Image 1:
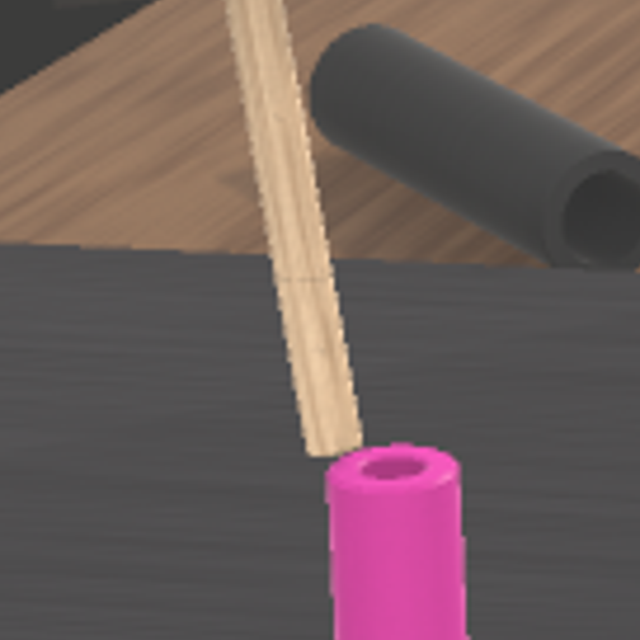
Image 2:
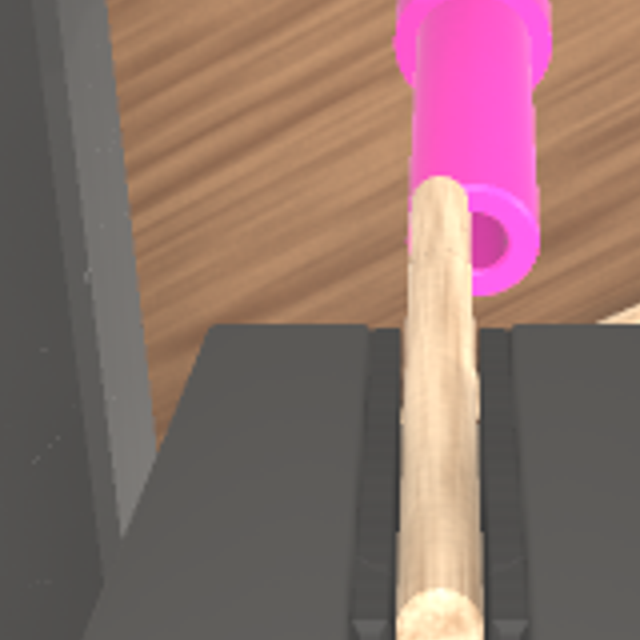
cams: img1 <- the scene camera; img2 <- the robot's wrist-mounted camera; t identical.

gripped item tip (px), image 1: (335, 452)
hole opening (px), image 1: (392, 466)
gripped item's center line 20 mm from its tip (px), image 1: (290, 201)
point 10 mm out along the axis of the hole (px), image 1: (386, 344)
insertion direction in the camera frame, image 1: [0.04, 0.98, 0.21]
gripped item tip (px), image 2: (439, 203)
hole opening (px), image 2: (473, 243)
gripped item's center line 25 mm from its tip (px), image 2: (439, 353)
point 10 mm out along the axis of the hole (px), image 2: (473, 334)
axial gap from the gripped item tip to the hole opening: 0.7 mm
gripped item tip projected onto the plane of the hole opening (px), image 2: (440, 198)
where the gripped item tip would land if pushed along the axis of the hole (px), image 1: (336, 460)
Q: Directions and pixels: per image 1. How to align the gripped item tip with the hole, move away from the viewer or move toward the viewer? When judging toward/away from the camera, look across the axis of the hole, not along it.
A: toward
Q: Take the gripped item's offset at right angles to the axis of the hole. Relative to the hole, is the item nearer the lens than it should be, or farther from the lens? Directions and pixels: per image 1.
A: Farther
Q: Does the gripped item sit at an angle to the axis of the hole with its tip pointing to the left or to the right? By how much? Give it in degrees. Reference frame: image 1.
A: right, 7°
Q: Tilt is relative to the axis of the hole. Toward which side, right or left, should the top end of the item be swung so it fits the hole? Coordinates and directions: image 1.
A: right
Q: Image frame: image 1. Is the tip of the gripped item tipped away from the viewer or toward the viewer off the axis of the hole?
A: toward
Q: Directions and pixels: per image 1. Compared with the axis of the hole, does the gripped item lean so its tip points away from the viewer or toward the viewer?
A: toward
